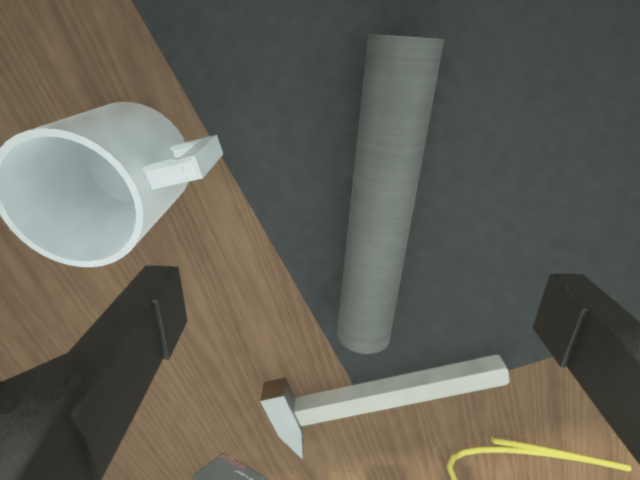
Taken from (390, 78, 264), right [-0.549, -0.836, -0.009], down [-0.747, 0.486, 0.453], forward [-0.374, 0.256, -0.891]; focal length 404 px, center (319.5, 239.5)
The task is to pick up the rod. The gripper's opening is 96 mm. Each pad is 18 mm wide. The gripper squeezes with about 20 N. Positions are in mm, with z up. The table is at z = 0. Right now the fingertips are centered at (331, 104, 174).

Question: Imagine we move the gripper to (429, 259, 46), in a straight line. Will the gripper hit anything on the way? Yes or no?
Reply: Yes

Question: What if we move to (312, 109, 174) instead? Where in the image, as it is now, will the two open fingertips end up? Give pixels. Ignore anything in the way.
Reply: (217, 347) and (548, 353)

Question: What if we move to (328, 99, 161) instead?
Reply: (219, 268) and (542, 274)

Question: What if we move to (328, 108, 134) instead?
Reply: (216, 241) and (481, 246)

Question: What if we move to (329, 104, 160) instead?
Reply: (203, 273) and (520, 279)

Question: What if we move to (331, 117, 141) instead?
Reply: (185, 257) and (460, 262)

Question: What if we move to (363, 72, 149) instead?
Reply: (223, 107) and (574, 114)

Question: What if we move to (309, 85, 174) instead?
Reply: (289, 316) and (636, 323)
